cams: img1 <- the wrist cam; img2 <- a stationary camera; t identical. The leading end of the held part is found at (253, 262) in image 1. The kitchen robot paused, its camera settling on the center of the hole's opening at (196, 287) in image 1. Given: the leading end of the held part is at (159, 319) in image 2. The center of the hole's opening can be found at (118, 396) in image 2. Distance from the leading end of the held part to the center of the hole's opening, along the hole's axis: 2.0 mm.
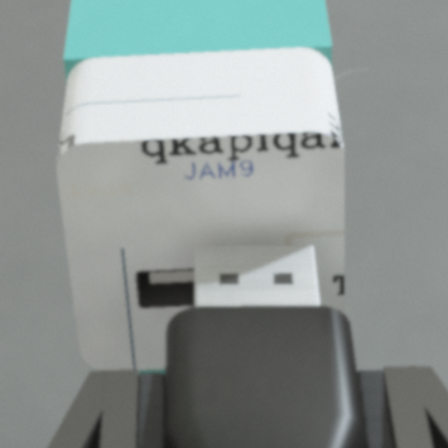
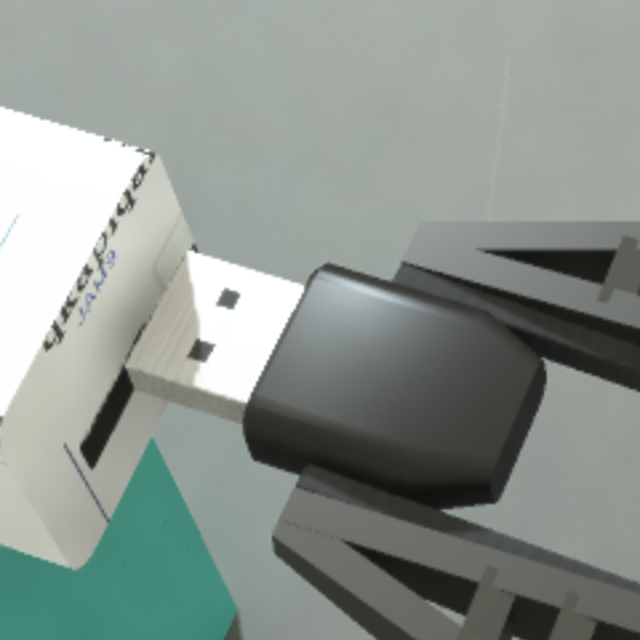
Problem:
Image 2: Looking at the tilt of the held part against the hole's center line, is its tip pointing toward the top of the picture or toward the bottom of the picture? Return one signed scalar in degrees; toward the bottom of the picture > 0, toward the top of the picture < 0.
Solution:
0
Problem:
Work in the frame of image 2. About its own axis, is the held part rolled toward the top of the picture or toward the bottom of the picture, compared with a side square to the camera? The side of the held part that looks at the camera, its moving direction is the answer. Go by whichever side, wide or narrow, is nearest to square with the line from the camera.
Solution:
up
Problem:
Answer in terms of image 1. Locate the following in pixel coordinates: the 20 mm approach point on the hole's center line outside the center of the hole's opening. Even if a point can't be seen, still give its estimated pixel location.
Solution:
(197, 419)
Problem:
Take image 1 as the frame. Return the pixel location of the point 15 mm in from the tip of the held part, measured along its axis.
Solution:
(259, 359)
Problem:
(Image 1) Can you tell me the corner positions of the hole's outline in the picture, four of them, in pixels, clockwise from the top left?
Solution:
(134, 271), (255, 265), (257, 303), (138, 308)
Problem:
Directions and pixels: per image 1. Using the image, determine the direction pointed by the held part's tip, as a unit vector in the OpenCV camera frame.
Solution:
[-0.01, -0.56, 0.83]
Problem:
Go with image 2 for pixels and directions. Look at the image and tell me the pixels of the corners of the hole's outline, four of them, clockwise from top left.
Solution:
(144, 321), (156, 347), (92, 472), (78, 448)
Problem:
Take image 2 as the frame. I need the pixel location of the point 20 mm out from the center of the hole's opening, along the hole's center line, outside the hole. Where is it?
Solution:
(330, 464)
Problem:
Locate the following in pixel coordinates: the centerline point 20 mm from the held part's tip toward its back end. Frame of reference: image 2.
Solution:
(373, 385)
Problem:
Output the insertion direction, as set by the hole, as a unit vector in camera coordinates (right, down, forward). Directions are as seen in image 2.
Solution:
[-0.94, -0.25, 0.22]
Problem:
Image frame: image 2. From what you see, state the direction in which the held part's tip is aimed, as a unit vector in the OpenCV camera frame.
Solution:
[-0.94, -0.25, 0.22]
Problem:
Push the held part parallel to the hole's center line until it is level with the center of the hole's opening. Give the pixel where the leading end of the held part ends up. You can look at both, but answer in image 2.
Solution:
(138, 312)
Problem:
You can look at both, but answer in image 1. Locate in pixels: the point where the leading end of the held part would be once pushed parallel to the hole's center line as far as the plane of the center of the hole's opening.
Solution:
(253, 250)
